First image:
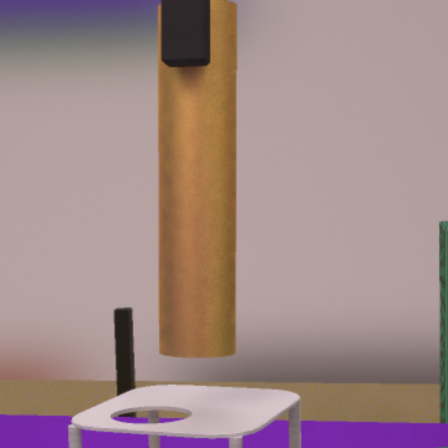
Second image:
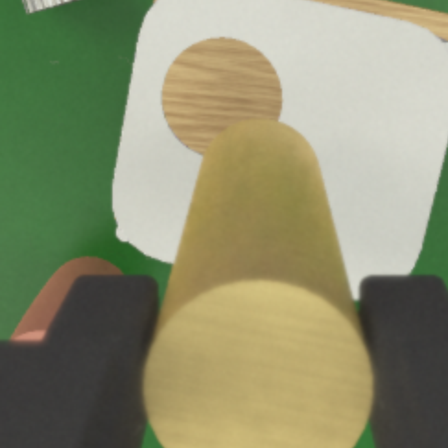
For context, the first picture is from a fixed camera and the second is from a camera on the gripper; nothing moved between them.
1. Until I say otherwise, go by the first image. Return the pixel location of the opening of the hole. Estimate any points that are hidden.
(151, 414)
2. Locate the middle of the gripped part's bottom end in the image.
(197, 352)
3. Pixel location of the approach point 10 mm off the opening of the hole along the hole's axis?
(150, 389)
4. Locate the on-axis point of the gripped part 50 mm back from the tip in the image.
(197, 226)
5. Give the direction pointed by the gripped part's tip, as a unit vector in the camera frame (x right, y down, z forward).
[0.01, 1.00, 0.10]
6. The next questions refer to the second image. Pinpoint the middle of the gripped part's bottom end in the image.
(260, 179)
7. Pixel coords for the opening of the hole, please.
(221, 99)
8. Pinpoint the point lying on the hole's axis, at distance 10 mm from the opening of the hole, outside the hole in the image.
(219, 103)
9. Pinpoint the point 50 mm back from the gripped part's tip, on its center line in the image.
(259, 229)
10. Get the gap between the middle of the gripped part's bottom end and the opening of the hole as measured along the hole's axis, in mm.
22.9 mm
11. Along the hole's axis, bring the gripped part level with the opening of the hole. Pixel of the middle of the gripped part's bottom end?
(262, 163)
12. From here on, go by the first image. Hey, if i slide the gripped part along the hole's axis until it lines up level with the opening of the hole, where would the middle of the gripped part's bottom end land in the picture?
(199, 409)
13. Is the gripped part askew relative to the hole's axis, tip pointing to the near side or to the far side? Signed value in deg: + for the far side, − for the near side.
-1
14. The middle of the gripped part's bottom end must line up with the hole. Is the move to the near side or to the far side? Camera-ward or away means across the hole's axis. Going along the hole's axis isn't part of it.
Near side
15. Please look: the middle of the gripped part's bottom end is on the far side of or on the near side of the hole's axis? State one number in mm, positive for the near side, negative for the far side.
-7.2
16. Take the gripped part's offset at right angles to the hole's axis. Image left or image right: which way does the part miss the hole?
Image right
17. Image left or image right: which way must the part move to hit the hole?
Image left
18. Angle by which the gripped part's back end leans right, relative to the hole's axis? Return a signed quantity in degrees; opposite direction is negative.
+2
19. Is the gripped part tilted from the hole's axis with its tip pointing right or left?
Left
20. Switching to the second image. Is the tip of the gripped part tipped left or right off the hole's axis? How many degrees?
Left, 2°
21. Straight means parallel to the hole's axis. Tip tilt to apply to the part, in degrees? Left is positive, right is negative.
-2°
